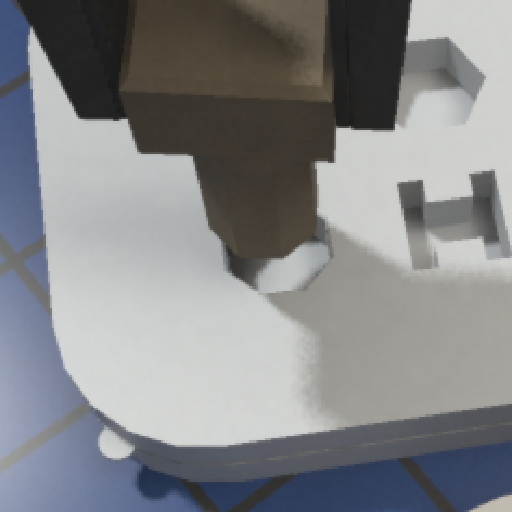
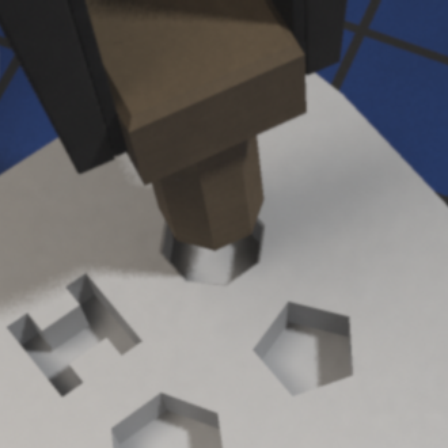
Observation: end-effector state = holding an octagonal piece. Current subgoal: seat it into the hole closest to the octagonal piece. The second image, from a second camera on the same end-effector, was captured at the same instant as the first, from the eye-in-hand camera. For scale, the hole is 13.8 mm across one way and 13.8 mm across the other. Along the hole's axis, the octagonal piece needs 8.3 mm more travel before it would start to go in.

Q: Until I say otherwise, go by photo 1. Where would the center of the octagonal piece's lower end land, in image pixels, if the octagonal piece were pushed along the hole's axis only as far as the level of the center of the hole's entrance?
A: x=270, y=245

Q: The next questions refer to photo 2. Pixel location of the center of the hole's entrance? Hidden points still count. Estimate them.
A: x=212, y=238

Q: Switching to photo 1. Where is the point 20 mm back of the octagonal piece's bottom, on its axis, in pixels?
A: x=249, y=114

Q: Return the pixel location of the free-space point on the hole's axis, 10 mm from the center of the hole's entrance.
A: x=269, y=202

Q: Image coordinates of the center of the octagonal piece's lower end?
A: x=264, y=211

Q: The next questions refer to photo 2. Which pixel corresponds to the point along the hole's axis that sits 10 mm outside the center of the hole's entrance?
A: x=205, y=201

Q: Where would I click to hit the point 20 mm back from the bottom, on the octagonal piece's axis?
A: x=194, y=115

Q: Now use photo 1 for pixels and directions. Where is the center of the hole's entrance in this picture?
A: x=276, y=243

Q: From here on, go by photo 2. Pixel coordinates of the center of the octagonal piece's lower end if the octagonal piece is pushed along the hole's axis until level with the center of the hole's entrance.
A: x=216, y=234

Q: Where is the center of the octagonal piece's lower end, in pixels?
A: x=211, y=203

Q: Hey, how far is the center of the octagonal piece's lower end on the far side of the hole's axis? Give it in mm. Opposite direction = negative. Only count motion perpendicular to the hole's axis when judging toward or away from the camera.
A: 0.5
